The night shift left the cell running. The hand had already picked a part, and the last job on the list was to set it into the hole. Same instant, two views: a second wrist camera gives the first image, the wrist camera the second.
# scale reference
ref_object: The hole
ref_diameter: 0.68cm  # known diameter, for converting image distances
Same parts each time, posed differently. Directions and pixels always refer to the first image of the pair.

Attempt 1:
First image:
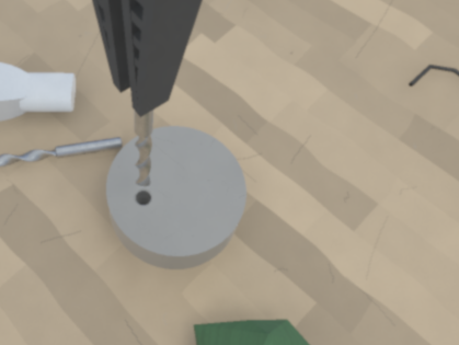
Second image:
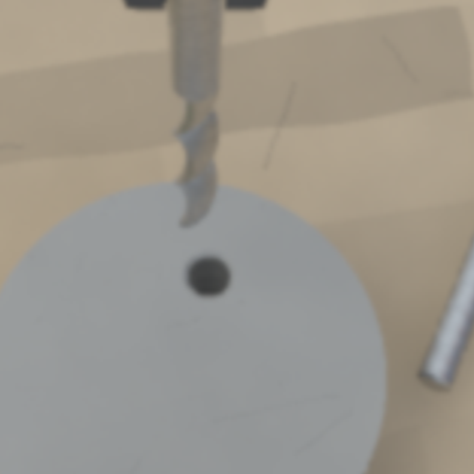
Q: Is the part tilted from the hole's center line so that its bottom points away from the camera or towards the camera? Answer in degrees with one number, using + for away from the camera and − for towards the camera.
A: -1.4
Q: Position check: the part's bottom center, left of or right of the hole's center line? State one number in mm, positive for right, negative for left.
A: 0
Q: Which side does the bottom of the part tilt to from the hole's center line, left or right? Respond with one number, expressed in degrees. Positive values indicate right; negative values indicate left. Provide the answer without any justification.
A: -0.9
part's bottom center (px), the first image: (142, 183)
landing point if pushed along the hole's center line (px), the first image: (143, 202)

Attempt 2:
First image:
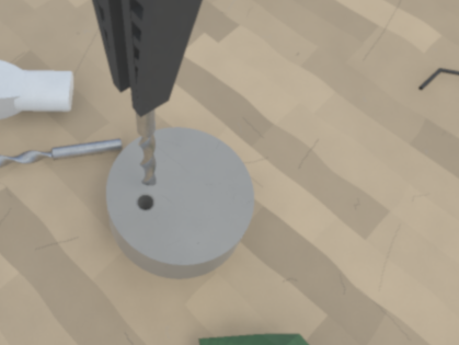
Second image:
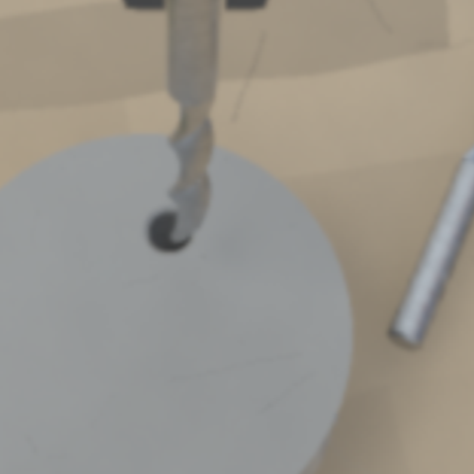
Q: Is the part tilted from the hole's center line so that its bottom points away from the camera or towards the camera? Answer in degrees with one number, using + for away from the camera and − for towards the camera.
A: -0.1
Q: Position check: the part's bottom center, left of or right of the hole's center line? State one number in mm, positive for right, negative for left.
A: 1
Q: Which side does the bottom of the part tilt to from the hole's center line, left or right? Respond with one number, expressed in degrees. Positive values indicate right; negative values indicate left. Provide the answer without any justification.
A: 2.6
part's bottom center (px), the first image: (148, 182)
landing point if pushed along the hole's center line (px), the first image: (148, 192)

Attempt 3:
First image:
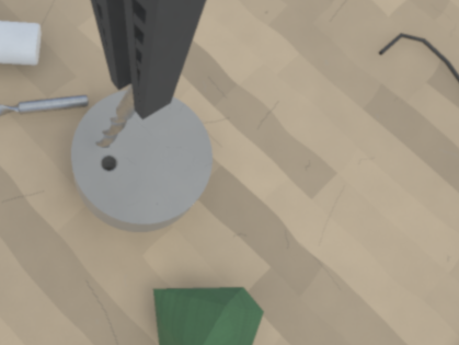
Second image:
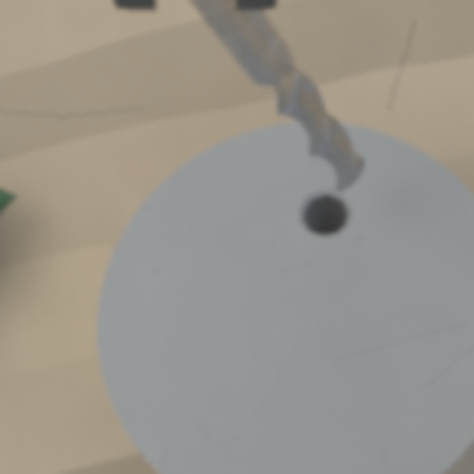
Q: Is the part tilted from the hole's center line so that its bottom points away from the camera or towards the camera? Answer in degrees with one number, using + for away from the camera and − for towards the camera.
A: 2.9
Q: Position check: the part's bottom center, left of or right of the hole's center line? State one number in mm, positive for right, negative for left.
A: -3
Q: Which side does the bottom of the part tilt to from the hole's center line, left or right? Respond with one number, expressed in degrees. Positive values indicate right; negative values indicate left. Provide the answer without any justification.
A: -9.8
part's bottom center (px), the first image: (102, 144)
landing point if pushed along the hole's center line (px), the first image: (102, 153)

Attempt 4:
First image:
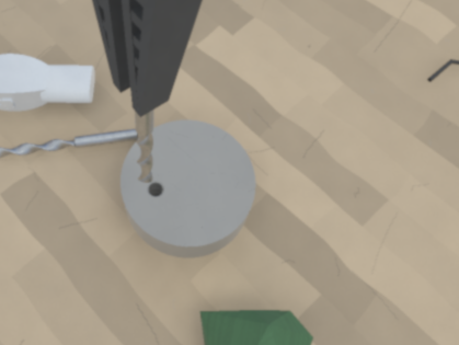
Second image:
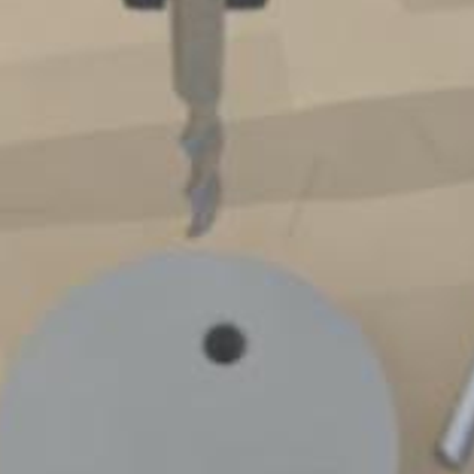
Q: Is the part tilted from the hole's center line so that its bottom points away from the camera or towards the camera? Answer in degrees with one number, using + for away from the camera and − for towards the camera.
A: -2.4
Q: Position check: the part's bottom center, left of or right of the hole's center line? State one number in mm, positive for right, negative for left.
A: -4
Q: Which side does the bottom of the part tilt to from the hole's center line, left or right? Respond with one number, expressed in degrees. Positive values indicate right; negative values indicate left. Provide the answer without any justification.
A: -2.9
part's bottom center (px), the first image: (145, 179)
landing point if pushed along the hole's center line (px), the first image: (148, 202)
